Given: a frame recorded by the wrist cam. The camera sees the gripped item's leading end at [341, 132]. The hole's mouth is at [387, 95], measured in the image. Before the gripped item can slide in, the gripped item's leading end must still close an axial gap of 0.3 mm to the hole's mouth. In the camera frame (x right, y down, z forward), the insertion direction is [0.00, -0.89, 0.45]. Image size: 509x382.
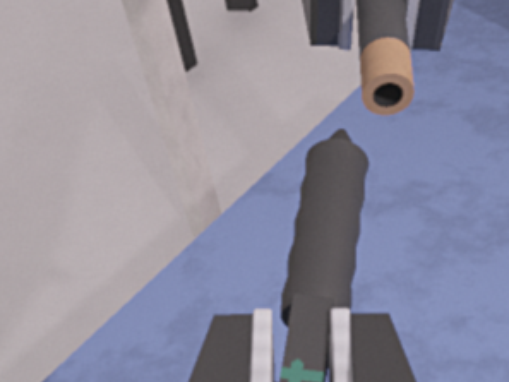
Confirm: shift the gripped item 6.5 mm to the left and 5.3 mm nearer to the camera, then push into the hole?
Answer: No. That move goes the wrong way. Swing the gripped item's tail end 8° to the right, pivoting on its tip. Shift the gripped item 6.5 mm to the right and 5.3 mm nearer to the camera. Then push it straight in.
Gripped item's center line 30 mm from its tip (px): [314, 313]
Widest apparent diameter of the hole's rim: 32 px
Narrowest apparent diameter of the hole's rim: 24 px
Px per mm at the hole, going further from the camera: 6.1
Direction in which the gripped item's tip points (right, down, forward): [0.14, -0.88, 0.45]
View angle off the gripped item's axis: 44°
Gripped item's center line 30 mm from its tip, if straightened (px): [349, 315]
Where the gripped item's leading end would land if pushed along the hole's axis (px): [341, 130]
